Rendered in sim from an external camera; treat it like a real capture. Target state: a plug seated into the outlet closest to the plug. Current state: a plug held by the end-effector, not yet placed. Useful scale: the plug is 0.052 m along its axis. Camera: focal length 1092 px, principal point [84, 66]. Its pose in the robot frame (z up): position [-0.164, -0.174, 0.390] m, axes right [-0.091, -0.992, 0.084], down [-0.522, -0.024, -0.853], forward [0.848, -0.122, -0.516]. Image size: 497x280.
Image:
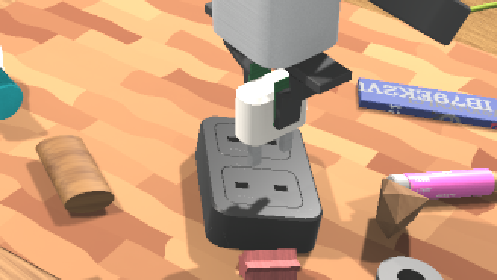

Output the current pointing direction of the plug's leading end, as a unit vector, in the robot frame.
[0.06, -0.16, -0.99]
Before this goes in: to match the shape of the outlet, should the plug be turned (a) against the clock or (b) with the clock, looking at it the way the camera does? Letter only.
b
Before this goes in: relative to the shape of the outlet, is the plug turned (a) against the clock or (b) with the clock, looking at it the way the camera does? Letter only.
a
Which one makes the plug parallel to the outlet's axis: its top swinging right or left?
Right
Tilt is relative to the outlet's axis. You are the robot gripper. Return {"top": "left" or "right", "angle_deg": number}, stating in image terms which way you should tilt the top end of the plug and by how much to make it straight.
{"top": "right", "angle_deg": 8}
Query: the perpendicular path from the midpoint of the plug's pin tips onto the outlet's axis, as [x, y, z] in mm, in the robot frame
[0.0, 1.2, 0.0]
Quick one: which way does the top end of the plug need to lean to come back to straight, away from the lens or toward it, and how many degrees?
Away from the lens, 6°
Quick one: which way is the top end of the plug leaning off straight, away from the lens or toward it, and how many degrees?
Toward the lens, 6°
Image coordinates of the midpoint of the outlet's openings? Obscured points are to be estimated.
[261, 186]
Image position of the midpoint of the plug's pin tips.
[270, 156]
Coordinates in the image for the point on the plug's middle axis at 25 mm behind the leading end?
[271, 121]
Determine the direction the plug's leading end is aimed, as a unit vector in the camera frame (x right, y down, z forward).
[0.07, 0.81, 0.58]
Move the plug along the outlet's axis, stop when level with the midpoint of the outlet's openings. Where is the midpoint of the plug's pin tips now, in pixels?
[263, 186]
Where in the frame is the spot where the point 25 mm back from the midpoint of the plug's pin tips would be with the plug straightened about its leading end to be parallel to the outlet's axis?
[277, 119]
